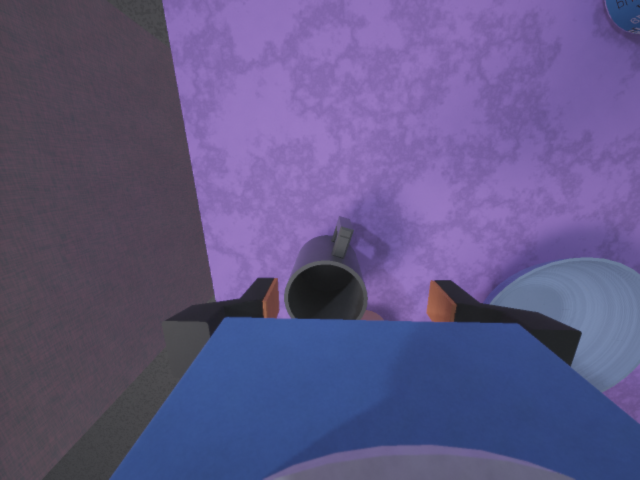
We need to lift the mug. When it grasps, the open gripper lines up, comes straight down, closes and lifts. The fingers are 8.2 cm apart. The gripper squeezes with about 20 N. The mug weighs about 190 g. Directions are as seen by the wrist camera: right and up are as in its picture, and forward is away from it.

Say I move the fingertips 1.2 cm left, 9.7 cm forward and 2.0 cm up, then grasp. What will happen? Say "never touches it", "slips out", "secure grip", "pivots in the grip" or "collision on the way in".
secure grip

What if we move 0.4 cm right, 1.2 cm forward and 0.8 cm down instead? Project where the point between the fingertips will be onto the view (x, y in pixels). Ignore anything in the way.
(356, 303)

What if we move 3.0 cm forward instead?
(346, 285)

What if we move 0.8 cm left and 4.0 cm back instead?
(345, 317)

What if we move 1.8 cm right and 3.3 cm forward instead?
(372, 284)
